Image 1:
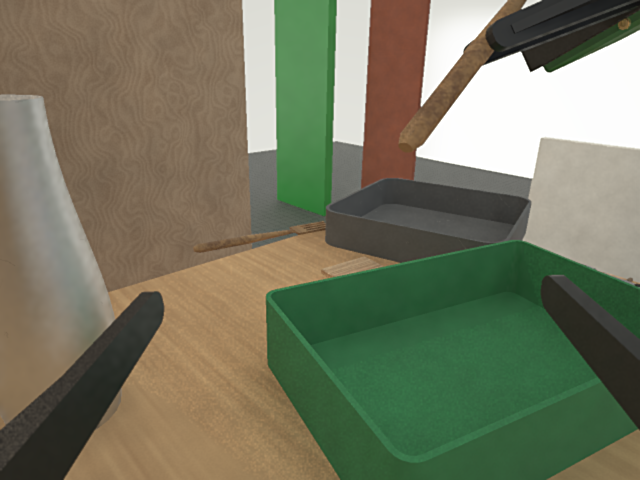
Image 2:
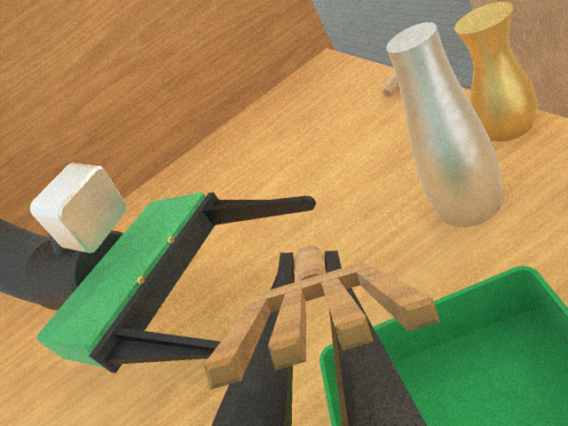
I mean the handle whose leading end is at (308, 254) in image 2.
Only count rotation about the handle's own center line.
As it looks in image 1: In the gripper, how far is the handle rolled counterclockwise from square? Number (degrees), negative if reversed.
-14

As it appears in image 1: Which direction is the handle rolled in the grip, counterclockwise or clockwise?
Clockwise

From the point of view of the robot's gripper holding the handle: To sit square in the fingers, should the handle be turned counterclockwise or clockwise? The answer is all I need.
Clockwise

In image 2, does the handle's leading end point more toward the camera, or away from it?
Away
